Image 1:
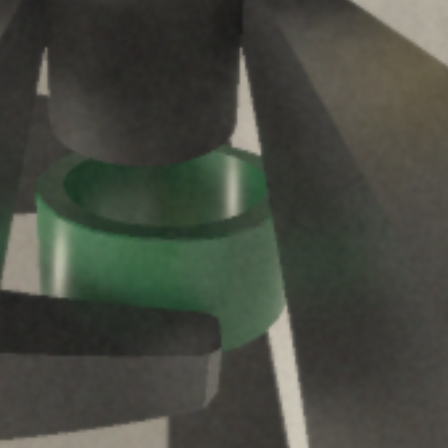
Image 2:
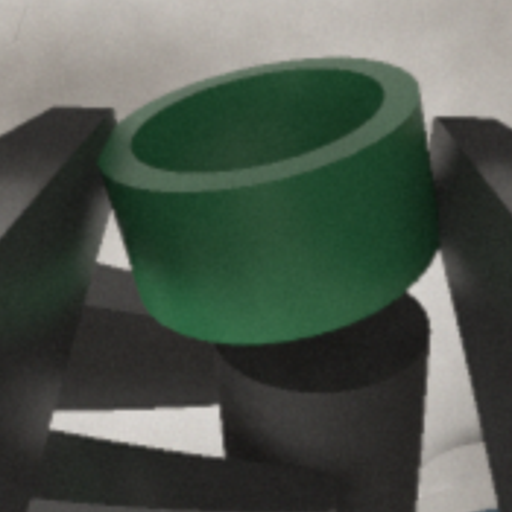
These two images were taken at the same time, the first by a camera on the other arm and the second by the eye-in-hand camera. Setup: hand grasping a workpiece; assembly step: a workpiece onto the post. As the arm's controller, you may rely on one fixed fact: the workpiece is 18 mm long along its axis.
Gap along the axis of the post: 8.3 mm
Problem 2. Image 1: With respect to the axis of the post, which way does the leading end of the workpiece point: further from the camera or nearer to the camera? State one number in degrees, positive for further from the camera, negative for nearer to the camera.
10
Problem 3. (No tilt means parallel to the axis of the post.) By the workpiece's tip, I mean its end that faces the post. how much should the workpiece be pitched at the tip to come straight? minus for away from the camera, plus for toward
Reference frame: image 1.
+10°
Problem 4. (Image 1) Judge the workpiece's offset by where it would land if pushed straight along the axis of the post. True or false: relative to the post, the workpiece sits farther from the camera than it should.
False
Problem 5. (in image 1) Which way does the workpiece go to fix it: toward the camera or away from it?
Away from the camera, 3.5 mm.
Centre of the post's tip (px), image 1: (143, 117)
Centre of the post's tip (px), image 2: (321, 324)
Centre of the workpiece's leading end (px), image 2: (288, 252)
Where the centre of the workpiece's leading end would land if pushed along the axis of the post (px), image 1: (166, 130)
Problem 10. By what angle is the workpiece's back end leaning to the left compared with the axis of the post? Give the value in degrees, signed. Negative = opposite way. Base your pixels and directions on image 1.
0
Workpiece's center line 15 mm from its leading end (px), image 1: (163, 274)
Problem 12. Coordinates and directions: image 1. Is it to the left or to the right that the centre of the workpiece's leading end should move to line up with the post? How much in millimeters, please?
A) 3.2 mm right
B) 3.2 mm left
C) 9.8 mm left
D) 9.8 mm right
B
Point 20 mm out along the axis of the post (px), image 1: (142, 233)
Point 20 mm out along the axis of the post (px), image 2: (319, 172)
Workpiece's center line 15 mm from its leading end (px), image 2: (261, 136)
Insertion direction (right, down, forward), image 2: [0.03, 0.95, 0.32]
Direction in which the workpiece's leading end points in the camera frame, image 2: [0.20, 0.93, 0.32]
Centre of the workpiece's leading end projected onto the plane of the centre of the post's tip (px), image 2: (290, 311)
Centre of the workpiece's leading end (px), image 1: (165, 181)
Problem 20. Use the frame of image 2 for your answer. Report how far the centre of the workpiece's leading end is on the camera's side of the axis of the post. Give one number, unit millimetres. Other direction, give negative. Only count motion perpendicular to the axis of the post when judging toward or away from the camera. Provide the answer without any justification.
-3.1
